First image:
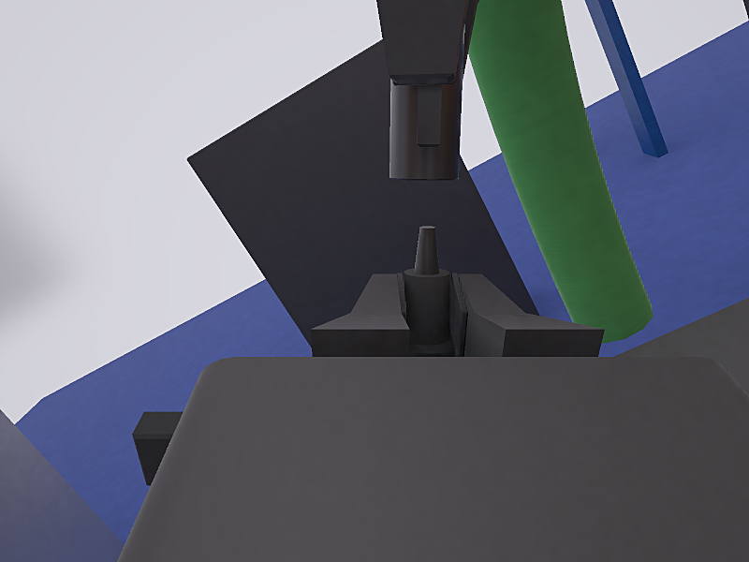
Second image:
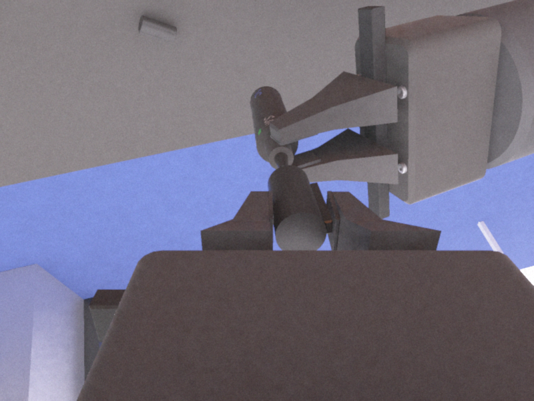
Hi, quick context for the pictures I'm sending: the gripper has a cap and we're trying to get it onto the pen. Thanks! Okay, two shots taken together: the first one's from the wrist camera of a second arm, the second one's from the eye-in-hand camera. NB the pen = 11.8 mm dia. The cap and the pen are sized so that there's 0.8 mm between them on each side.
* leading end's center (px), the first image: (423, 178)
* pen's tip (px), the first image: (427, 227)
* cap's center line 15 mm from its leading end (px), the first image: (425, 108)
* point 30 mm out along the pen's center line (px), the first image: (430, 89)
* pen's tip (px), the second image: (283, 169)
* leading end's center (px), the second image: (288, 183)
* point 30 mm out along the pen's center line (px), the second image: (294, 206)
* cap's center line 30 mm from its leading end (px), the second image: (299, 226)
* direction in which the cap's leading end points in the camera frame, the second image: [-0.07, -0.48, 0.88]
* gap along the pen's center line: 10.9 mm
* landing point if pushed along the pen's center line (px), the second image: (284, 171)
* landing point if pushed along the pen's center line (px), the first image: (422, 227)
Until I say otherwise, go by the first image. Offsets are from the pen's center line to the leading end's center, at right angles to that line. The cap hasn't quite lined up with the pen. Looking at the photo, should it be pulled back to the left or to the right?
It should be pulled back to the right.
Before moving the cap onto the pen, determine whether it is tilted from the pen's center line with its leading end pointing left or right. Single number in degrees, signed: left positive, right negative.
0
